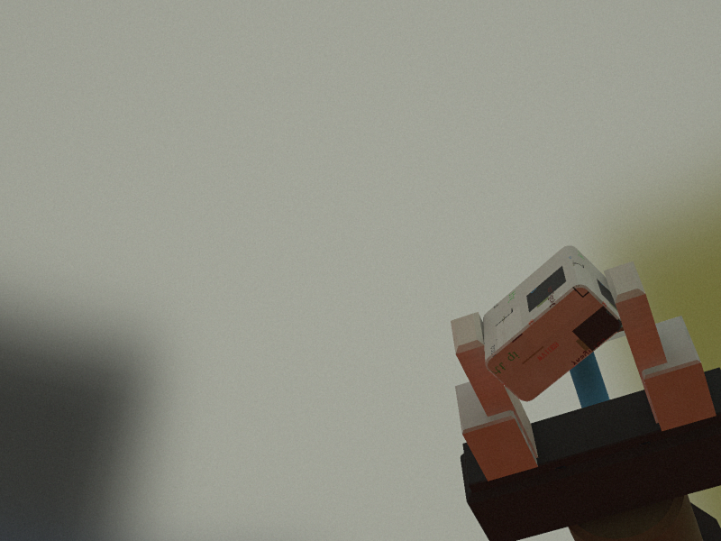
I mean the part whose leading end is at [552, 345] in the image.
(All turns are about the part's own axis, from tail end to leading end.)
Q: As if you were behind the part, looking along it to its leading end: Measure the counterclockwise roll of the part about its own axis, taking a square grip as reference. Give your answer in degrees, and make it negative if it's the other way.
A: -24
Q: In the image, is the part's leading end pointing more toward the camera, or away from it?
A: Toward
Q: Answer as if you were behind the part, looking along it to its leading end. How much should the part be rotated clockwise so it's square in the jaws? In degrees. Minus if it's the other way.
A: -24
